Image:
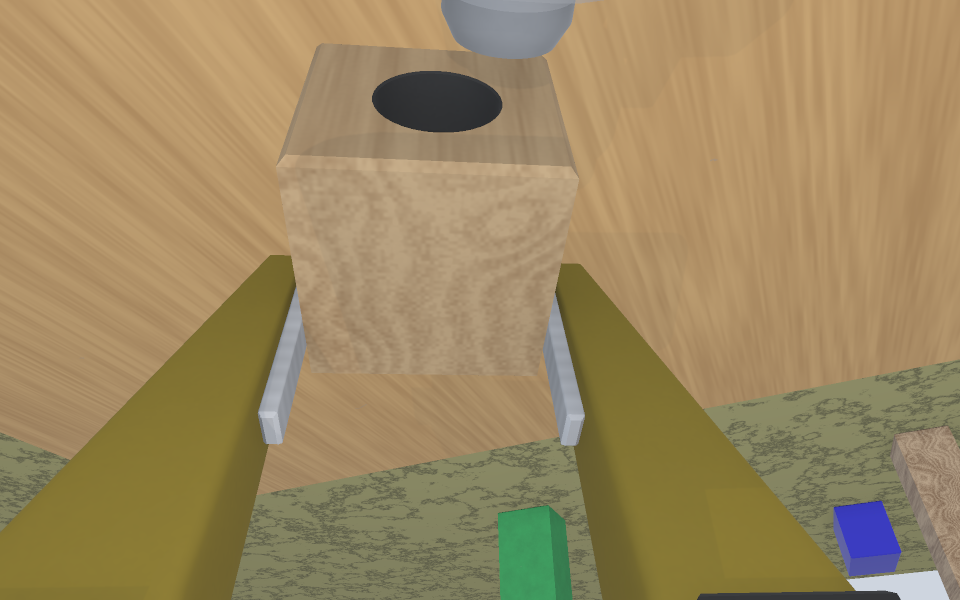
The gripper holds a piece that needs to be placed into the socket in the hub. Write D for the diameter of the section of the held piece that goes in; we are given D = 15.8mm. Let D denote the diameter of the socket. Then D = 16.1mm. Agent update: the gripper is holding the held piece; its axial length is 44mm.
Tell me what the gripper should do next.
Move the piece 7.8 mm left and 2.7 mm towards the camera. Then push it straight in.
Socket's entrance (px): (437, 99)
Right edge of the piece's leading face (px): (555, 40)
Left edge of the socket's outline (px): (374, 94)
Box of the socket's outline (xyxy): [374, 71, 500, 131]
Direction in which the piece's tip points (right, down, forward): [-0.08, 0.71, 0.70]
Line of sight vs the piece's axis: 69°
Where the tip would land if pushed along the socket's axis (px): (498, 94)
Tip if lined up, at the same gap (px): (439, 40)
